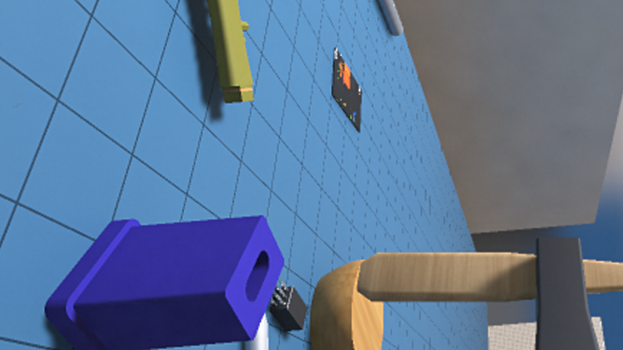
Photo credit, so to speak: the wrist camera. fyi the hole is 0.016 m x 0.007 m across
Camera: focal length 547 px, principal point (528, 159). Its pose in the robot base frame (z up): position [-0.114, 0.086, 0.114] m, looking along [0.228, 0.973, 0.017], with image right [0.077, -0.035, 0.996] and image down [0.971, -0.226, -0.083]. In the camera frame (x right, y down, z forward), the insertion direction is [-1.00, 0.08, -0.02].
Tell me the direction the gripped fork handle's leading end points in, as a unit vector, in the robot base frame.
[-0.08, 0.04, -1.00]

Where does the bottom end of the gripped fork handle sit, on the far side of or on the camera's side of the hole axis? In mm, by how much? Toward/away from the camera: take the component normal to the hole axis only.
Camera's side, 5 mm

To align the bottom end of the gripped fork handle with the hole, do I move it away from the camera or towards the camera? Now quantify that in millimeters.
Away, 5 mm

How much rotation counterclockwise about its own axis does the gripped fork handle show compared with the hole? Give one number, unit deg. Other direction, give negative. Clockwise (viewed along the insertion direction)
21

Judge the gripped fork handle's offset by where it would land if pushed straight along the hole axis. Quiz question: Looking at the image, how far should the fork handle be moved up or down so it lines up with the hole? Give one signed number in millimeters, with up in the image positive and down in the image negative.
+3 mm

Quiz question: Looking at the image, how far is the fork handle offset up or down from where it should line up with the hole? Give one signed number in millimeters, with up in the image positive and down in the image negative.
-3 mm

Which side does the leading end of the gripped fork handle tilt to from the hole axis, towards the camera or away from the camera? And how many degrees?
0 degrees

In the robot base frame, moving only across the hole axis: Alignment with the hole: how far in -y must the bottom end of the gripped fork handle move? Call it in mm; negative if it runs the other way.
-5

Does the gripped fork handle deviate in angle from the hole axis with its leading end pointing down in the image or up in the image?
Up

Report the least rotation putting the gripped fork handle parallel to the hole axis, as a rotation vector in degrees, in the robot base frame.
[-2, -4, 0]

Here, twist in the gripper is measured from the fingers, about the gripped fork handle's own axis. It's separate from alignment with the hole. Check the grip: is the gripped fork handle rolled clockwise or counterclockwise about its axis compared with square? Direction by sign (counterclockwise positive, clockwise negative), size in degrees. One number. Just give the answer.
21

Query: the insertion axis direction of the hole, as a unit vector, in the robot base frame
[0.00, 0.00, -1.00]

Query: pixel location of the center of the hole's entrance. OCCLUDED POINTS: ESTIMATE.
(258, 275)

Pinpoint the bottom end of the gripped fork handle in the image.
(360, 276)

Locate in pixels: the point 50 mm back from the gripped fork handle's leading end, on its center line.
(551, 276)

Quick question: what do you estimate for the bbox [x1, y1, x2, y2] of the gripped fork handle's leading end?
[356, 262, 363, 291]

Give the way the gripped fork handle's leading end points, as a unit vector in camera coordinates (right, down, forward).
[-1.00, 0.00, 0.00]

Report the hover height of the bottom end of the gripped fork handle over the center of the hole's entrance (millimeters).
29 mm

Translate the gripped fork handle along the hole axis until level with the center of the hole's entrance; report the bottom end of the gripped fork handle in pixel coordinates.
(249, 286)

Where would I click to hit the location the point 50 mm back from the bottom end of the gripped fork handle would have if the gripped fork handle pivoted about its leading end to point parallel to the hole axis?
(550, 260)

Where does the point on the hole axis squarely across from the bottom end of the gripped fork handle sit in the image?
(365, 266)
